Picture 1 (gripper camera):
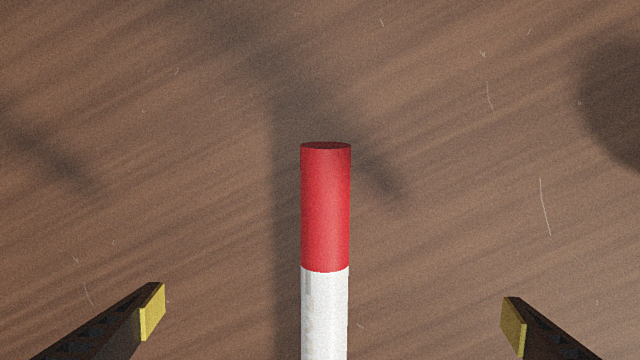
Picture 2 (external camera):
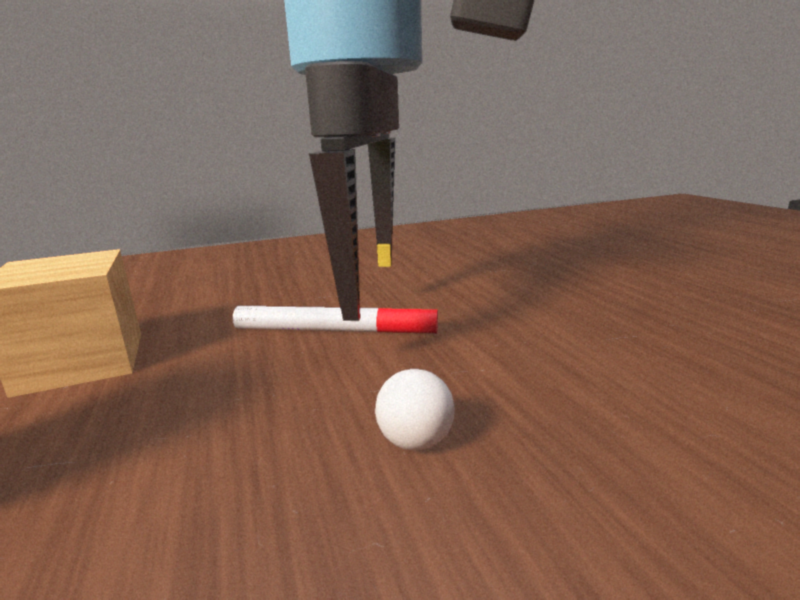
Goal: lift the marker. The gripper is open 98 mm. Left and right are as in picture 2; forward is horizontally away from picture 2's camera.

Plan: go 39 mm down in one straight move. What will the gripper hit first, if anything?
The table
